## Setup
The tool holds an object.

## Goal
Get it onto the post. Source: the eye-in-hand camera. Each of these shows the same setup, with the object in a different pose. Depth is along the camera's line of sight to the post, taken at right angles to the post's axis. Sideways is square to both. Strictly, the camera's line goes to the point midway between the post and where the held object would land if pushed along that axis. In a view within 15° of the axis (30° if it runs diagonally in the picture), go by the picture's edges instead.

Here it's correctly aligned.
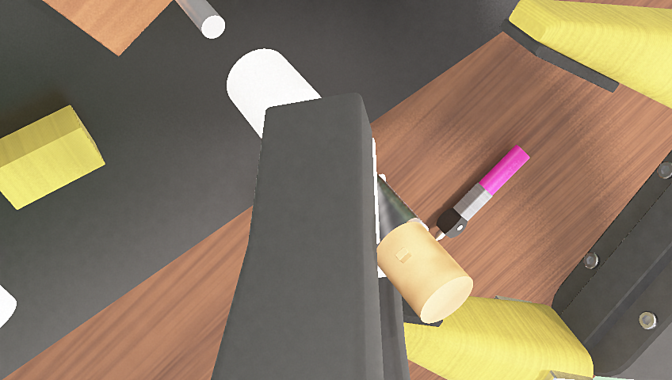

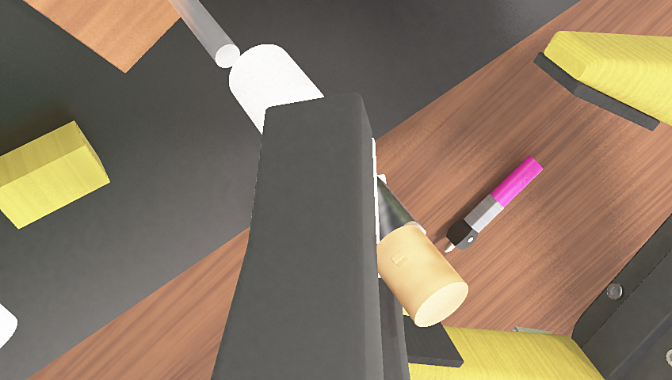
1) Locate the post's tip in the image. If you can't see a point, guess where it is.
(227, 56)

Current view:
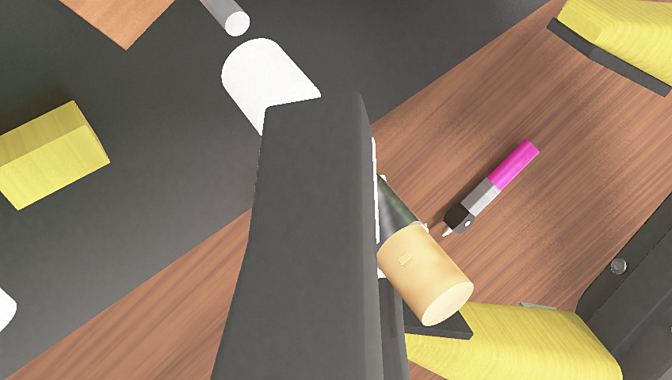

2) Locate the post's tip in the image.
(237, 23)

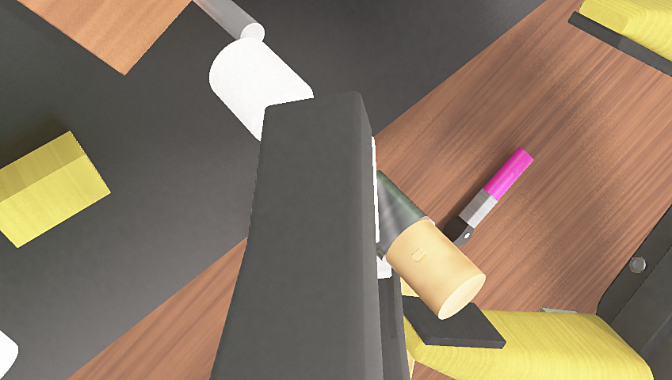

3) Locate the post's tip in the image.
(252, 35)

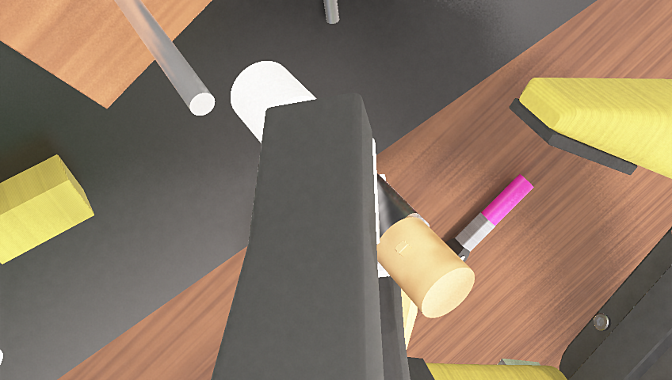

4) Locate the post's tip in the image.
(202, 104)

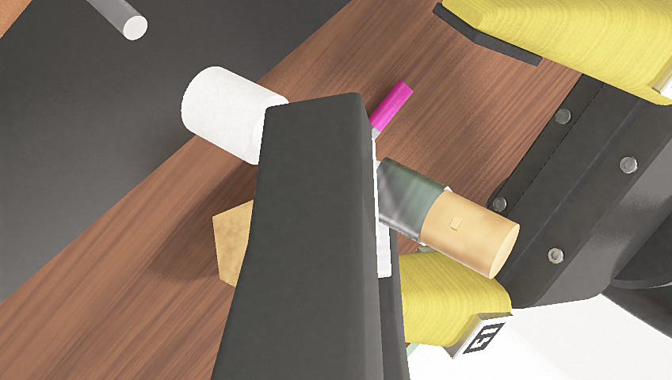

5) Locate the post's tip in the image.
(135, 27)
